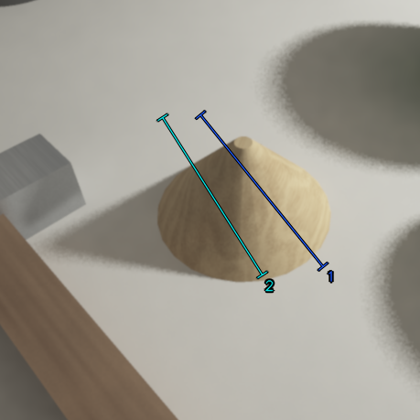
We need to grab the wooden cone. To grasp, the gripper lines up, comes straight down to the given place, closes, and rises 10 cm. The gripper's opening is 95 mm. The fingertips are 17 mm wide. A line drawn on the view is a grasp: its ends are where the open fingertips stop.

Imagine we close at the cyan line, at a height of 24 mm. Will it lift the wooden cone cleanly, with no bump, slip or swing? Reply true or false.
false
